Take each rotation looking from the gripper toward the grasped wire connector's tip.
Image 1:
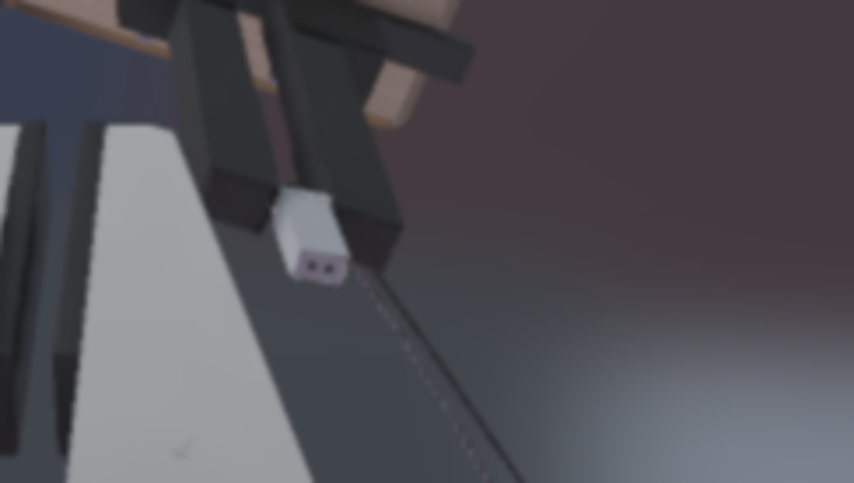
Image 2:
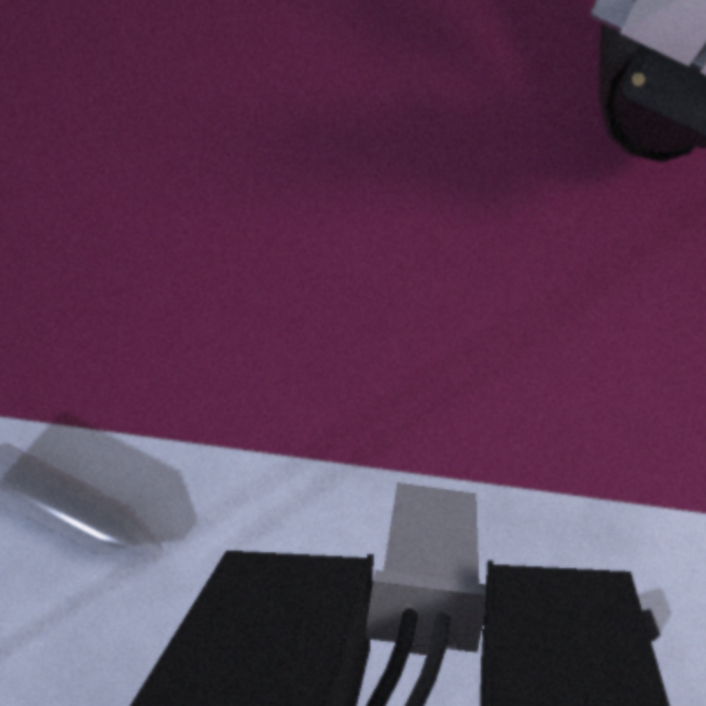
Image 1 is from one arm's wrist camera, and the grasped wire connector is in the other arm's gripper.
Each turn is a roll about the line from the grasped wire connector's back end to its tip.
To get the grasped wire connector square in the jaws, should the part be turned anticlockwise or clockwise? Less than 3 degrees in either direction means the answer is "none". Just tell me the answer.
anticlockwise
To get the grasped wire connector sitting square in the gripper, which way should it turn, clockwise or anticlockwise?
anticlockwise
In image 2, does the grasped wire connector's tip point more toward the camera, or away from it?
away
